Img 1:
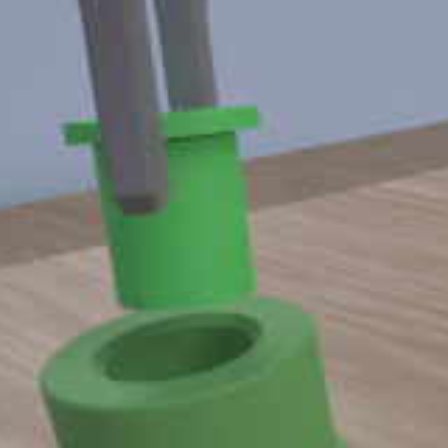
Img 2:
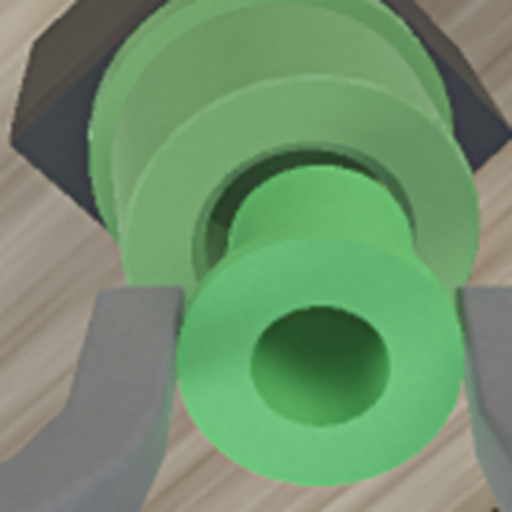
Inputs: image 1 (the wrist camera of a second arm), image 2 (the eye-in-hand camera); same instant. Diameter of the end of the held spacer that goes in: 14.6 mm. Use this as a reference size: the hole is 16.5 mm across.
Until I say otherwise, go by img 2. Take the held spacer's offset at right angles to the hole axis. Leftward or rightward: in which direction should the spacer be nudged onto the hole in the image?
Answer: Leftward
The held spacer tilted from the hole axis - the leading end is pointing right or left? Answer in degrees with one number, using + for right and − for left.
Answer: 8
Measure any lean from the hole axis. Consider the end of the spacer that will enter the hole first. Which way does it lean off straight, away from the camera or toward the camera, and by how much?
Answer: Away from the camera, 5°
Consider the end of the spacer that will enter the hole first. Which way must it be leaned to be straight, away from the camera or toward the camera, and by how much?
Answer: Toward the camera, 5°
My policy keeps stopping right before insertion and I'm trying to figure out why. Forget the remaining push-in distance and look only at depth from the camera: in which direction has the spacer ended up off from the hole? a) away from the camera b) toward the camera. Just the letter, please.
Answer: b
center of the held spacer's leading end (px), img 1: (187, 295)
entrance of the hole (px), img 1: (177, 345)
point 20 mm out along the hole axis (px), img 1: (132, 164)
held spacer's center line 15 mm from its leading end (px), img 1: (166, 151)
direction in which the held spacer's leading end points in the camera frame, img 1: [0.08, 0.95, 0.31]
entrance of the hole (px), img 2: (304, 245)
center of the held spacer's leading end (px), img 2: (320, 250)
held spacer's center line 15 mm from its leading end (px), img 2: (320, 341)
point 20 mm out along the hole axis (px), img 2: (349, 373)
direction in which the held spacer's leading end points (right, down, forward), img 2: [0.00, -0.29, 0.96]
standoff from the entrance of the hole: 5.6 mm
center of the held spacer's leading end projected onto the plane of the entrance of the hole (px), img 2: (309, 219)
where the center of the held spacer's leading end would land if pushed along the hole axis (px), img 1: (198, 343)
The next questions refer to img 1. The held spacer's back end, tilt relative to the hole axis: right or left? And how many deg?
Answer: right, 5°
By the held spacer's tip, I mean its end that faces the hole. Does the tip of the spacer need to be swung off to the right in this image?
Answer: Yes.
